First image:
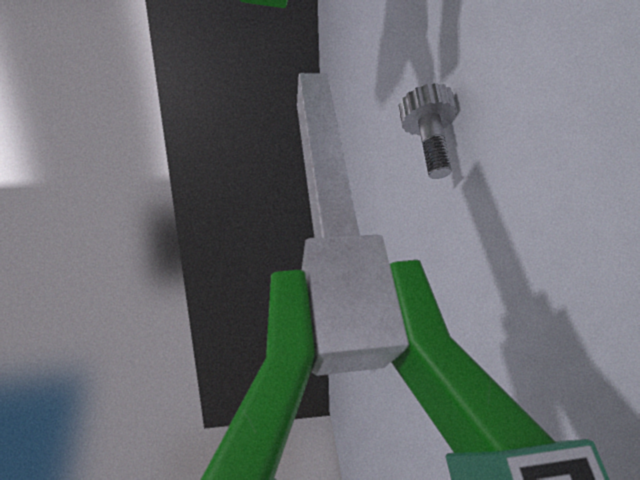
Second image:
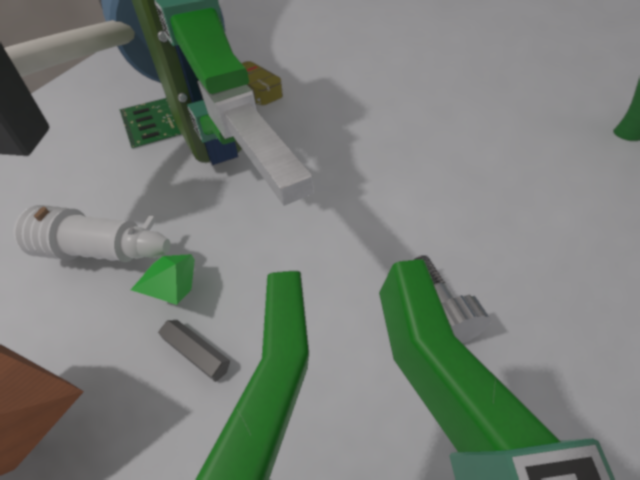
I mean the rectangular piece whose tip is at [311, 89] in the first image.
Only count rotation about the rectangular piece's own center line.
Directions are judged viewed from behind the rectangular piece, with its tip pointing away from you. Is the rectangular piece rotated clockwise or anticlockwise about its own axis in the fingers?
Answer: clockwise
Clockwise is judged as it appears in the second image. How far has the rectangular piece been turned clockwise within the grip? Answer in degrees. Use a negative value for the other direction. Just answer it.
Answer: -3
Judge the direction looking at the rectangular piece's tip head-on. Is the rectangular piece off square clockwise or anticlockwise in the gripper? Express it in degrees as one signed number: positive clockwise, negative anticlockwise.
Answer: -3
